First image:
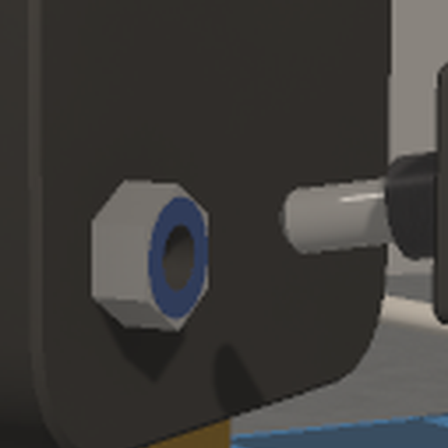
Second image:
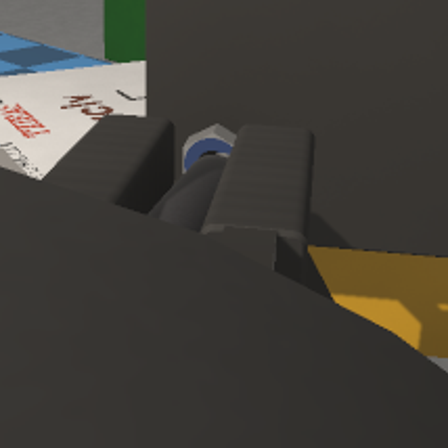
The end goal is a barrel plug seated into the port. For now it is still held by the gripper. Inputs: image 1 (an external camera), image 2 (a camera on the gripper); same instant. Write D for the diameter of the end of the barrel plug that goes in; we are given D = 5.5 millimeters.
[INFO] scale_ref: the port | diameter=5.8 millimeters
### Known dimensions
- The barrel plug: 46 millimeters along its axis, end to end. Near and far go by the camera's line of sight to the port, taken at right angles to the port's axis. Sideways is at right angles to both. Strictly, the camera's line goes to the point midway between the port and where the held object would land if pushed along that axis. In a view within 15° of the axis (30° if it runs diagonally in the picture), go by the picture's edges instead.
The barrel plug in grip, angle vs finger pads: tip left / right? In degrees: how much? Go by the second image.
0 degrees
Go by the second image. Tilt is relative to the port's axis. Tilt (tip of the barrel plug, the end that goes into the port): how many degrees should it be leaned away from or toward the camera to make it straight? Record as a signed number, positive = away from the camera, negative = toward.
-10°
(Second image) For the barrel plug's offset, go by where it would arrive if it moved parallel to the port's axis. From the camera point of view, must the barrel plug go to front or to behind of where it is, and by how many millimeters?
To behind, 4 mm
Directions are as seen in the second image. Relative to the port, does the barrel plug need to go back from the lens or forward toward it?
Back from the lens, 4 mm.
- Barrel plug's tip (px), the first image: (291, 222)
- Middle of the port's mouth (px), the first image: (178, 257)
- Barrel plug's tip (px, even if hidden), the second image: (224, 168)
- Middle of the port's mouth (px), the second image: (212, 165)
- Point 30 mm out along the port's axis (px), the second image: (179, 242)
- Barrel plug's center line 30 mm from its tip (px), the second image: (192, 216)
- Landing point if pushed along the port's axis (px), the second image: (231, 149)
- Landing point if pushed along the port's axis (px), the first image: (197, 215)
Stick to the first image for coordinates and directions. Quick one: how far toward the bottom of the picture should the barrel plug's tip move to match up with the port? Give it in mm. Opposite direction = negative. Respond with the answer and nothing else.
+4
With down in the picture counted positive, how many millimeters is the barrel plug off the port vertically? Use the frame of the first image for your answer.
-4 mm
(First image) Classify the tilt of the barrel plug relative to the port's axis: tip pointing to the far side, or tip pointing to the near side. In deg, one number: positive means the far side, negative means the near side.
+1
